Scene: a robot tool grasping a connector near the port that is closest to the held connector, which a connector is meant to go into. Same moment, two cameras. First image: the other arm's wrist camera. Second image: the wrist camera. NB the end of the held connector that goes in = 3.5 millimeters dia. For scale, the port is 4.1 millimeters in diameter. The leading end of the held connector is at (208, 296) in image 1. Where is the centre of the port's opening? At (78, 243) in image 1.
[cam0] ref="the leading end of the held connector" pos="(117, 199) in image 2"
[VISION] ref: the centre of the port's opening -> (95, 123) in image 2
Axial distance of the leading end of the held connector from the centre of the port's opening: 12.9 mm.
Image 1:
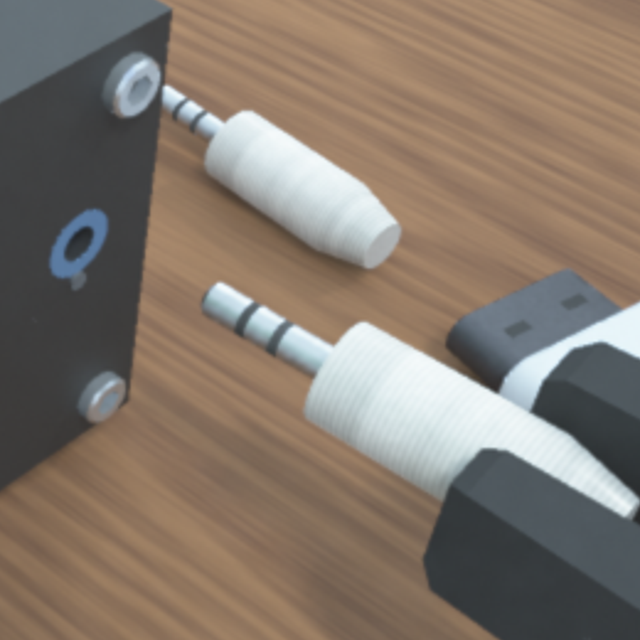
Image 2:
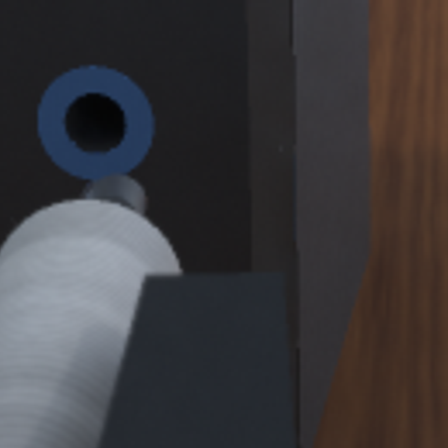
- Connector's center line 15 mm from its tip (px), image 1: (347, 377)
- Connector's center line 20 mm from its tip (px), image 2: (71, 338)
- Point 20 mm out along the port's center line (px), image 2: (11, 232)
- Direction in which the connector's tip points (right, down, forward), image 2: [-0.02, -0.14, 0.99]
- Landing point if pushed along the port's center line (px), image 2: (162, 132)
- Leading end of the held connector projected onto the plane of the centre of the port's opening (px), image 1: (110, 227)
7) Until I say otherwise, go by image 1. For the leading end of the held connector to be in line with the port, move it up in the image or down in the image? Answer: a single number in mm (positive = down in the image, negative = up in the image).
3
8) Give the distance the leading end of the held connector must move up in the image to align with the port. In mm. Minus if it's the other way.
-3
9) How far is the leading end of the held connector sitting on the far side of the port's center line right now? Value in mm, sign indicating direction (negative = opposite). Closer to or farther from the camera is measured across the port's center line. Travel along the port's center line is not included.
3
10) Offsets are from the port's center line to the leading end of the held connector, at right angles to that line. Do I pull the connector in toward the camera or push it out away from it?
Pull it in toward the camera, 3 mm.
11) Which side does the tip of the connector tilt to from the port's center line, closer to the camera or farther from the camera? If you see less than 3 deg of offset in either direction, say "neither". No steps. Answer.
Closer
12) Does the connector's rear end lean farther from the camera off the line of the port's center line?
Yes
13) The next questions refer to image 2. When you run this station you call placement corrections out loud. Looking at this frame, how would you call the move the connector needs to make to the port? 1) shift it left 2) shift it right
1
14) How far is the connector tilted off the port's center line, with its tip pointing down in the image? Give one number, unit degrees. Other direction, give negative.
0
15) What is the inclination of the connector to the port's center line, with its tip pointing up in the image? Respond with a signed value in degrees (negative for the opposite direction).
0
